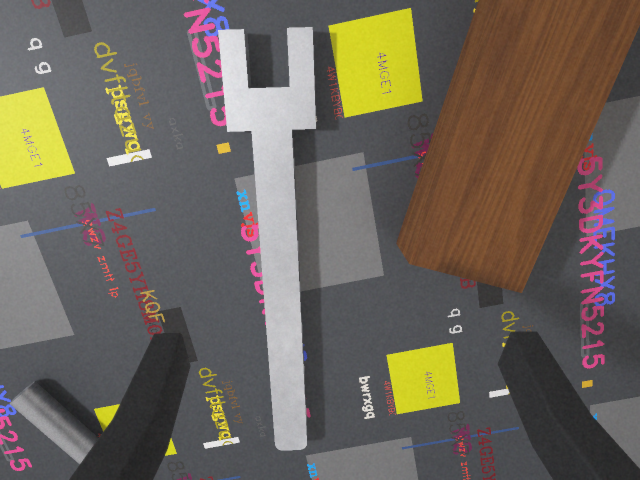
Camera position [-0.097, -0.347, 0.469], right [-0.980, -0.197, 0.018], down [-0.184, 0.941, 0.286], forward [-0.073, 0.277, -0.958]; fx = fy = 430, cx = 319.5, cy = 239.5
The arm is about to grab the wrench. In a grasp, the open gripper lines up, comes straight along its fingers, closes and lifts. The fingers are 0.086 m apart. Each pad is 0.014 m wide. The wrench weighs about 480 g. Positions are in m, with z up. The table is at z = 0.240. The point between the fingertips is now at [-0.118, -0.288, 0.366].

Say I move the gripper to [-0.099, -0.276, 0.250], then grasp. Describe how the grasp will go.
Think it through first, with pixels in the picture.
Open fingertips: [208, 248] and [370, 248]
Their height above the table: 0.010 m
Way in: clear.
The fingers overlap it by 0.004 m from their tips.
Width at the pads: 0.019 m
Once gripped, the pads press on it head-on.
Weight: about 480 g
Center of mass: [279, 247]
The pads can hold that.
Answer: It's held firmly, and lifts cleanly.

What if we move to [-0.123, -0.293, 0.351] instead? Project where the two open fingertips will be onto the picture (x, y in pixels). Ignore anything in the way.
[216, 312] and [500, 311]
